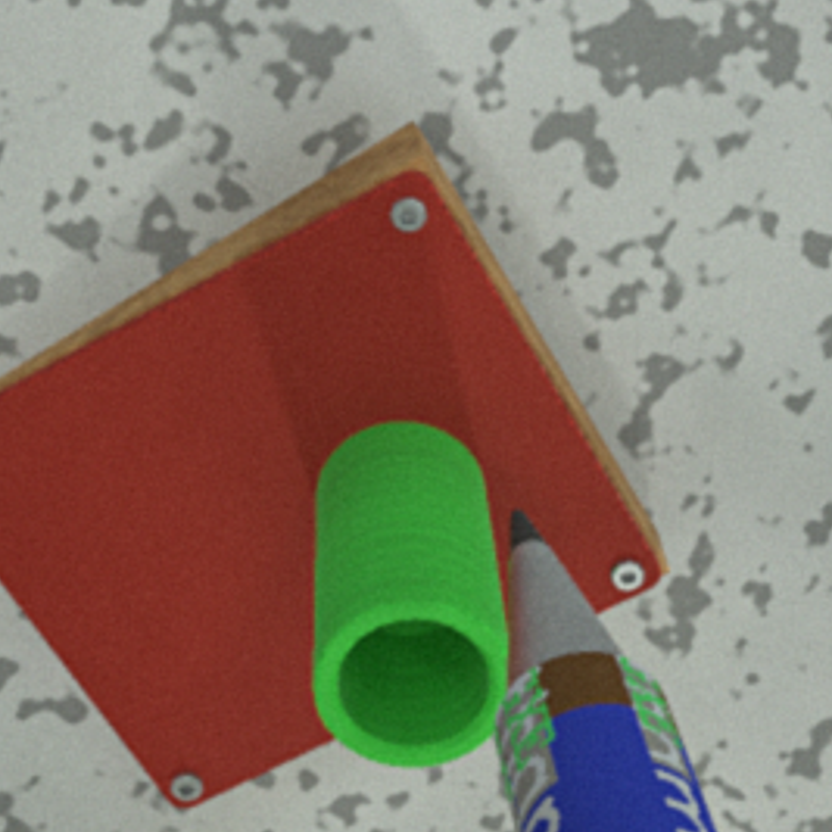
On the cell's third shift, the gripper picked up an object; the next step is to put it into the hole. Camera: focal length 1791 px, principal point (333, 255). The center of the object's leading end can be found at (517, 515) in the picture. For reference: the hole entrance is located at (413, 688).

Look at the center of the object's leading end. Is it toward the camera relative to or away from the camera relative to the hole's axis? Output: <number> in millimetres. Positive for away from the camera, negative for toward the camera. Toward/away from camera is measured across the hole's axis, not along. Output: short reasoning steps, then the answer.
Leading end at (517, 515), hole at (413, 688)
Gap along the axis ≈ 21.5 mm
Pushed straight in, it lands at (502, 432)
Its miss has a component of 243.9 px toward the camera
Scale that way ≈ 6.11 px/mm
Offset = 243.9 / 6.11 = 39.9 mm
Final answer: -39.9

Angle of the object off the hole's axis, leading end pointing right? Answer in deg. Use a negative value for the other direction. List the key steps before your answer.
Leading end at (517, 515)
50 mm back along its center line: (597, 778)
If it were straight, that would be at (565, 777)
The difference has a component of 31.8 px right
At about 10.16 px/mm, that's 31.8 / 10.16 = 3.1 mm
Its back end leans asin(3.1 / 50) = 4° that way, so its leading end points left
Final answer: -4

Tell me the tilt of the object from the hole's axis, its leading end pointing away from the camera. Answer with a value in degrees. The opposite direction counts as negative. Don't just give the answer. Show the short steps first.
If it were straight, the object would be seen about 31° from end-on
It's seen about 32° from end-on
Its back end leans 32 - 31 = 1° away from the camera, so its leading end points toward the camera
Final answer: -1

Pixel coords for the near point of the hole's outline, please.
(405, 623)

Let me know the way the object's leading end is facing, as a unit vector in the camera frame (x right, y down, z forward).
[-0.06, -0.39, 0.92]

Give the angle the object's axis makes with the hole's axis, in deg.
4°
